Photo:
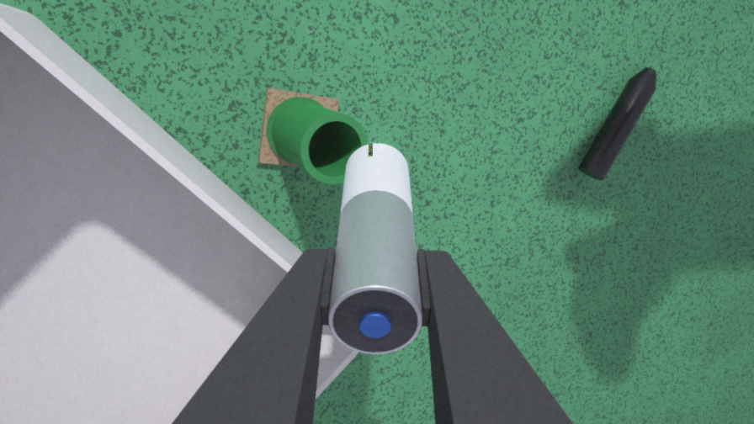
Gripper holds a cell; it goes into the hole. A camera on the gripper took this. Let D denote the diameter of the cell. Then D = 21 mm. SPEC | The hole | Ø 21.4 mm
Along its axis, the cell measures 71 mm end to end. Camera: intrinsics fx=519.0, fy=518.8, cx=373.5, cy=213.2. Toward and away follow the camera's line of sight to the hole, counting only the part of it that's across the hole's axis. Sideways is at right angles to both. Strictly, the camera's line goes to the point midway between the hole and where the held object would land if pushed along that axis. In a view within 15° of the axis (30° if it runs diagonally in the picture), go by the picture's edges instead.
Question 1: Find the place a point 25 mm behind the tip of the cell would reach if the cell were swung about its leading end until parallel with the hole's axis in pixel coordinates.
(411, 189)
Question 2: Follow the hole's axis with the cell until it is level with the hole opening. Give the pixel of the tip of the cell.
(344, 154)
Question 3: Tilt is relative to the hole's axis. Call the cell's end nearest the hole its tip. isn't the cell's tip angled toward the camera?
no
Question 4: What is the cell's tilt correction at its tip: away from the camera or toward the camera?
The tip needs 13° toward the camera.
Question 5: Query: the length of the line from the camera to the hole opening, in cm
20.1 cm
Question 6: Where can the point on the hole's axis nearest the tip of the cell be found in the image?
(366, 165)
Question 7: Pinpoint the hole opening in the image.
(335, 149)
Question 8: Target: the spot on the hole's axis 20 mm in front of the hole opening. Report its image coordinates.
(354, 159)
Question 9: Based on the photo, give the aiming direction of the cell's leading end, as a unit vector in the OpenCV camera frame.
[0.01, -0.55, 0.84]
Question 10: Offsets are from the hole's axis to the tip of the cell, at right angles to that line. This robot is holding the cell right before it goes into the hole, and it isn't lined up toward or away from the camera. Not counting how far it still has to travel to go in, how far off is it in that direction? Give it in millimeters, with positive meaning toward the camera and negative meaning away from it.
-4 mm
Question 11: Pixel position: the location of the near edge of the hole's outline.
(311, 136)
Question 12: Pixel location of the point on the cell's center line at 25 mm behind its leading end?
(376, 212)
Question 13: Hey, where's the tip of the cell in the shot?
(377, 171)
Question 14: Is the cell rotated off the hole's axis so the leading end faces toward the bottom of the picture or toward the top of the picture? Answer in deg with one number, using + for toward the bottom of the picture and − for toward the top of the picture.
-25
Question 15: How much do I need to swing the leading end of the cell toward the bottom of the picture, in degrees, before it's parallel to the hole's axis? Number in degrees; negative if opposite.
25
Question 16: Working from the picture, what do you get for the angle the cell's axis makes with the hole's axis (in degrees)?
28 degrees
